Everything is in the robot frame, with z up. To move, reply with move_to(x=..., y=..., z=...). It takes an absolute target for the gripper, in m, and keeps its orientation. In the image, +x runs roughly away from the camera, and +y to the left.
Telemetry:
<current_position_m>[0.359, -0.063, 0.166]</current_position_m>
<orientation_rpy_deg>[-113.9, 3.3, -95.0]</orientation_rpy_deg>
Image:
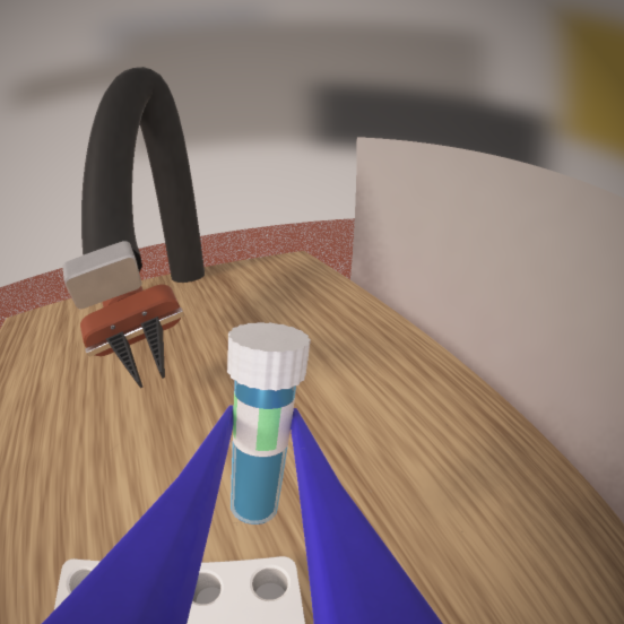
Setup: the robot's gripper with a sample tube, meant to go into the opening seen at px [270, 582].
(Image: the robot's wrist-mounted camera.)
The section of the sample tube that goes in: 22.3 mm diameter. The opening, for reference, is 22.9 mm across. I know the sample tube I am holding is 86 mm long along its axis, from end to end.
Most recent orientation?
[-113.9, 3.3, -95.0]
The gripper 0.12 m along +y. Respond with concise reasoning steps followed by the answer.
Now at [0.359, -0.063, 0.166]
Move by [0.000, 0.120, 0.000]
x: 0.359 + 0.000 = 0.359
y: -0.063 + 0.120 = 0.057
z: 0.166 + 0.000 = 0.166
Final answer: move_to(x=0.359, y=0.057, z=0.166)
